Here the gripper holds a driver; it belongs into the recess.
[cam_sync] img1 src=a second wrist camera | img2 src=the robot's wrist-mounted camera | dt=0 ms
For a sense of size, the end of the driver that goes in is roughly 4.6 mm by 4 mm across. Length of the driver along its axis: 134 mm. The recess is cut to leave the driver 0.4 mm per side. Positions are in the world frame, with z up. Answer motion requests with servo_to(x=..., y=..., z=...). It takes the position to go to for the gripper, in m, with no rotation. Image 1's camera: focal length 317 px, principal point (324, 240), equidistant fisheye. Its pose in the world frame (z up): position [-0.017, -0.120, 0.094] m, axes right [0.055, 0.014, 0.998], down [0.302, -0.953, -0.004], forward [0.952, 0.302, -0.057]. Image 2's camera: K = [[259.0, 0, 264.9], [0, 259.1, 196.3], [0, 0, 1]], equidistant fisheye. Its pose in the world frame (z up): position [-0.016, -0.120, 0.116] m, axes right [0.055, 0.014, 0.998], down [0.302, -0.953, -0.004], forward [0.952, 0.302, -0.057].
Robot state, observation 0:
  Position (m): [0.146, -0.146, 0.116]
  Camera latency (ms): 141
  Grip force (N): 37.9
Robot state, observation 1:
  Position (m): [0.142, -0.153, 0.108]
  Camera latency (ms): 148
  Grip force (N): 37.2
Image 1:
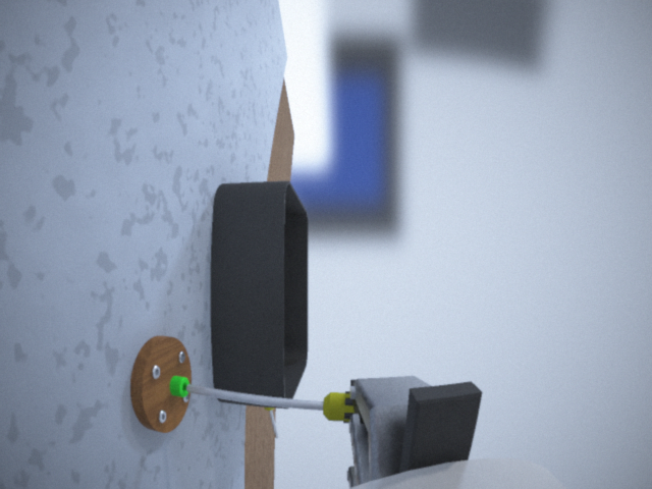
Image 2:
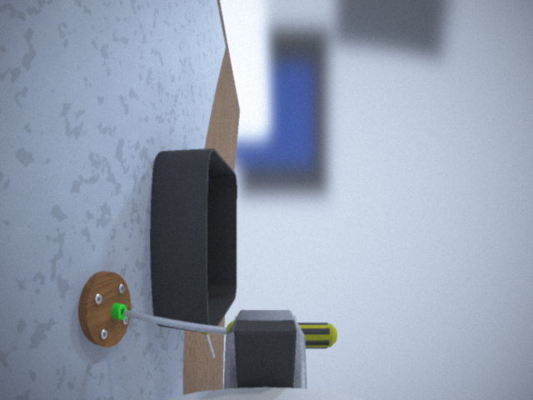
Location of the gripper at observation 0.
[0.146, -0.146, 0.116]

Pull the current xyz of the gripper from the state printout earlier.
[0.142, -0.153, 0.108]

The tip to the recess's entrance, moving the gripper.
servo_to(x=0.142, y=-0.153, z=0.106)

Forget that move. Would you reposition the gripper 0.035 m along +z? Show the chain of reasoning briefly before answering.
Now at [0.142, -0.153, 0.108]
Move by [0.000, 0.000, 0.035]
x: 0.142 + 0.000 = 0.142
y: -0.153 + 0.000 = -0.153
z: 0.108 + 0.035 = 0.143
=> servo_to(x=0.142, y=-0.153, z=0.143)
